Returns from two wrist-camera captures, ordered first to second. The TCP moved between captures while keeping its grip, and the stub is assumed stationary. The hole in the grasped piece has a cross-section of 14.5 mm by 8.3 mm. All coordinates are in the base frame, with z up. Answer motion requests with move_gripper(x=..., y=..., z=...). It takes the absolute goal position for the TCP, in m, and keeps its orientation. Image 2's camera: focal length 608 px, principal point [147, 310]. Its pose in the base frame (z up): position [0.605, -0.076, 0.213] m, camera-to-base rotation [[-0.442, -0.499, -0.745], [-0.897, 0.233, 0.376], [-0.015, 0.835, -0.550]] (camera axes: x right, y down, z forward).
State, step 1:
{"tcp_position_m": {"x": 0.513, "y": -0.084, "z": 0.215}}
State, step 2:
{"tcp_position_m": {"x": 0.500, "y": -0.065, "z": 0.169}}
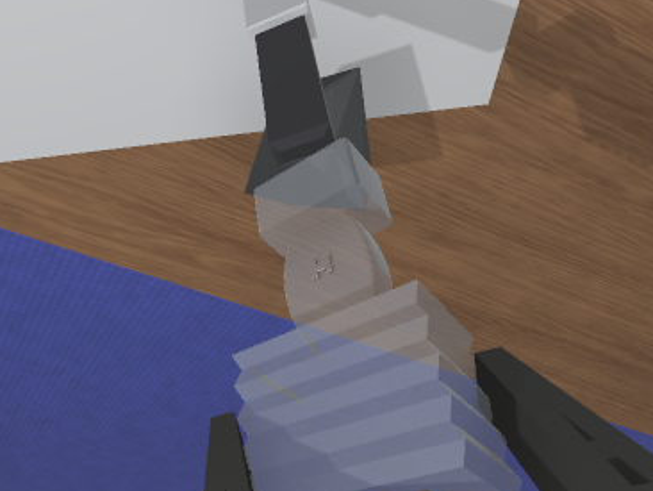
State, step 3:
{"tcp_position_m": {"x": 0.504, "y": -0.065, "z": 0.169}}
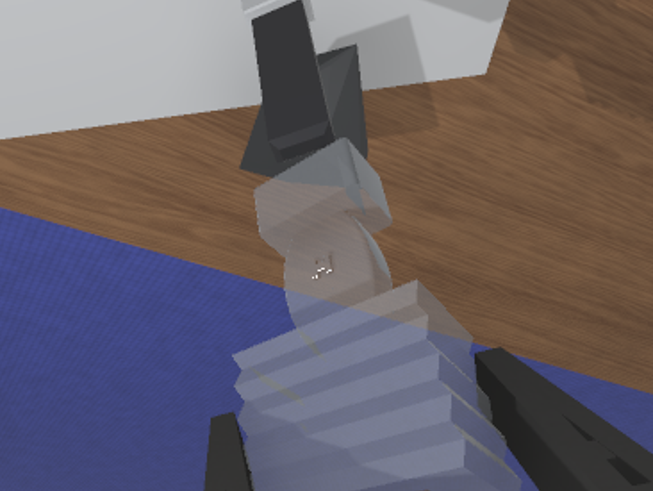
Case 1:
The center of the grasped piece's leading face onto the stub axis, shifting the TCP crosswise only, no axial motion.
move_gripper(x=0.506, y=-0.064, z=0.169)

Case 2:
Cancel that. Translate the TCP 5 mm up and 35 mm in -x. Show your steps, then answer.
Now at {"x": 0.504, "y": -0.065, "z": 0.169}
Move by {"x": -0.035, "y": 0.000, "z": 0.005}
x: 0.504 - 0.035 = 0.469
y: -0.065 + 0.000 = -0.065
z: 0.169 + 0.005 = 0.174
So: move_gripper(x=0.469, y=-0.065, z=0.174)
